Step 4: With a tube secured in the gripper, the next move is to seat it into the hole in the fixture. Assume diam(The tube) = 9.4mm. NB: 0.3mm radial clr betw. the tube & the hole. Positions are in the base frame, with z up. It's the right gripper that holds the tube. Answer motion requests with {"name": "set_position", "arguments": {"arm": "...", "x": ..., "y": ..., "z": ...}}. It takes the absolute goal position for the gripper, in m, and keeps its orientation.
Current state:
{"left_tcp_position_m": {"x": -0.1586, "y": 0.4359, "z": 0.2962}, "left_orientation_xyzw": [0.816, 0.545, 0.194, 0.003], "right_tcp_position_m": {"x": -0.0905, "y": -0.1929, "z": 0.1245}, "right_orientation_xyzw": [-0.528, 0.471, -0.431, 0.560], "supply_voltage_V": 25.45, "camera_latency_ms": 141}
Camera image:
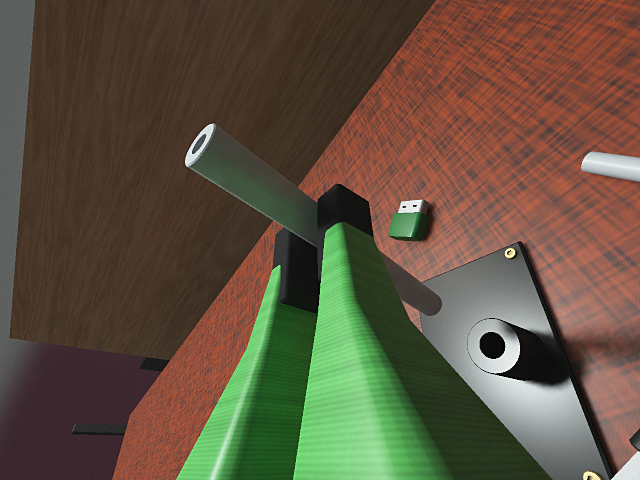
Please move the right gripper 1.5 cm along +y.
{"name": "set_position", "arguments": {"arm": "right", "x": -0.0905, "y": -0.1779, "z": 0.1245}}
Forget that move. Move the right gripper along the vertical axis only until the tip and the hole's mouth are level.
{"name": "set_position", "arguments": {"arm": "right", "x": -0.0905, "y": -0.1929, "z": 0.0924}}
